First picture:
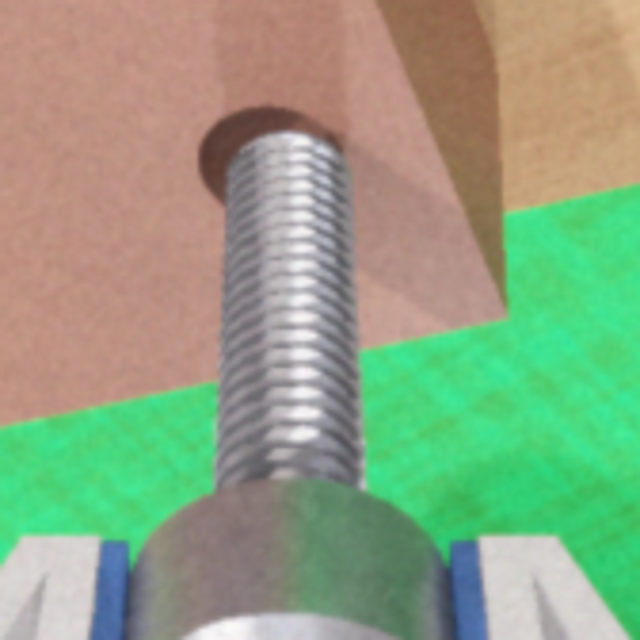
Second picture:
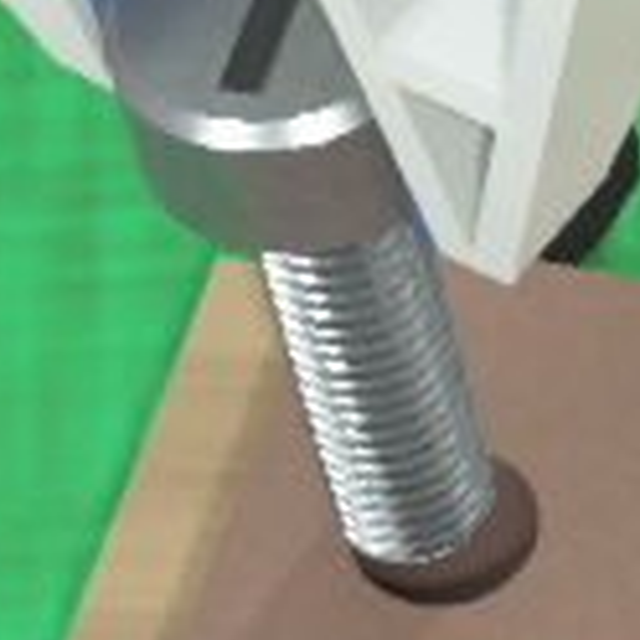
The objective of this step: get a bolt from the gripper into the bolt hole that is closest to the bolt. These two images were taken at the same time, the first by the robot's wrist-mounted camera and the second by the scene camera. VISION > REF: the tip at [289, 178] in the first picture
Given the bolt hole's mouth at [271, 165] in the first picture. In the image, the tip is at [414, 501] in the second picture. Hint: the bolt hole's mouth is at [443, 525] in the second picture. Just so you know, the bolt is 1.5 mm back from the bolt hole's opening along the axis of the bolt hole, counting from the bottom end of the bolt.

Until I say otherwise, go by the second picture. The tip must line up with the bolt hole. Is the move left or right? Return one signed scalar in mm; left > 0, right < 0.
-1
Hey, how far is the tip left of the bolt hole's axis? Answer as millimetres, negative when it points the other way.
1
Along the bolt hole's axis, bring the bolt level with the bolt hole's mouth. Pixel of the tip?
[417, 518]
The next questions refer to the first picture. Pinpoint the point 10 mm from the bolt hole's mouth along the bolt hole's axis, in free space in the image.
[256, 283]
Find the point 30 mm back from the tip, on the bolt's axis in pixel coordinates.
[289, 617]
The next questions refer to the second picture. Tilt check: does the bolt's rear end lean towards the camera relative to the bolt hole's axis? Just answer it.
No
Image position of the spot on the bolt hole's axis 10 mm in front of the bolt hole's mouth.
[424, 407]
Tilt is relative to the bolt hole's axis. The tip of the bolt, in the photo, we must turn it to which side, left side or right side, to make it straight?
left
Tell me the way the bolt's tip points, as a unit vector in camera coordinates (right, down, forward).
[0.07, 0.60, 0.80]
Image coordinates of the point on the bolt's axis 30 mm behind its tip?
[303, 97]
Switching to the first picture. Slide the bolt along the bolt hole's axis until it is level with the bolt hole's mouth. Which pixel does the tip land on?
[291, 161]
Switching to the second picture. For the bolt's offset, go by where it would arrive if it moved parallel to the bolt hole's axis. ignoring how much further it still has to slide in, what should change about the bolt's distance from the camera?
make it closer
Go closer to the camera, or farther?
Closer.
